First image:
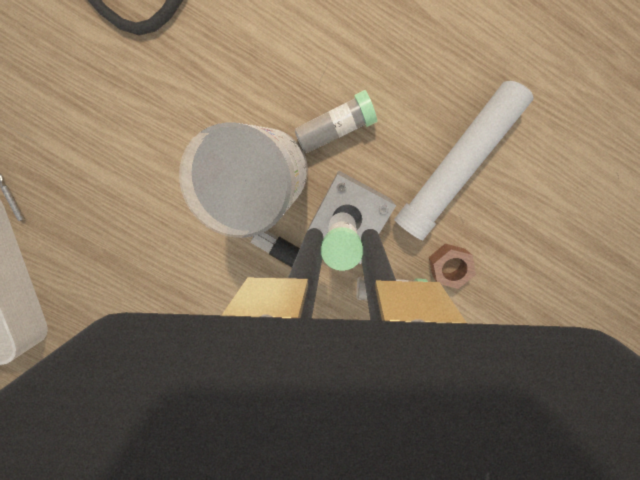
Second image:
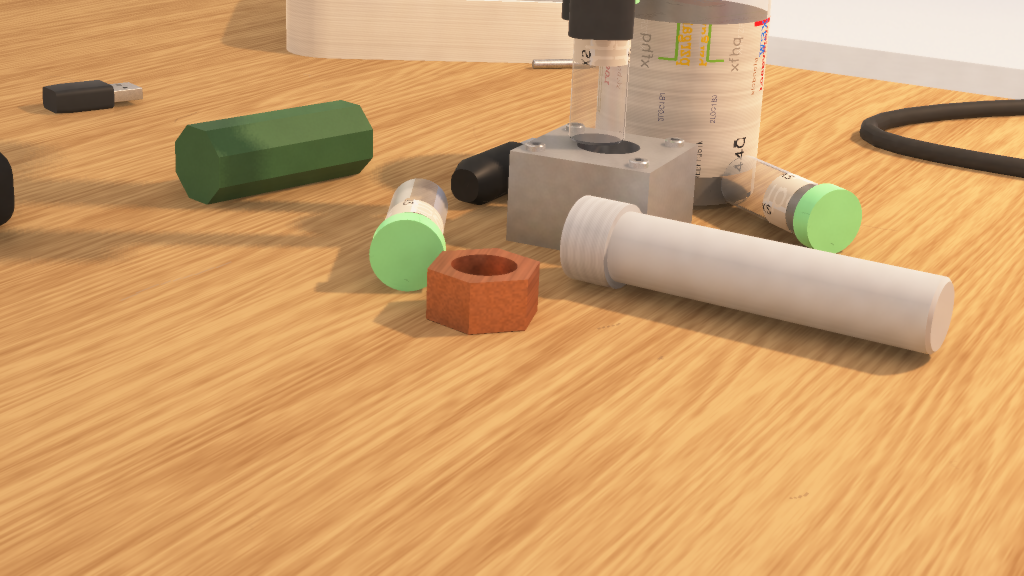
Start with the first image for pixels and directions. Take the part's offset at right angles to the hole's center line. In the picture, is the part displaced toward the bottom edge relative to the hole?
Yes

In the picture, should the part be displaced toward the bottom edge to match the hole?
No

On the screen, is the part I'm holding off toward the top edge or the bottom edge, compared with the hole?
bottom

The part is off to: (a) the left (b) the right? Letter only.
a
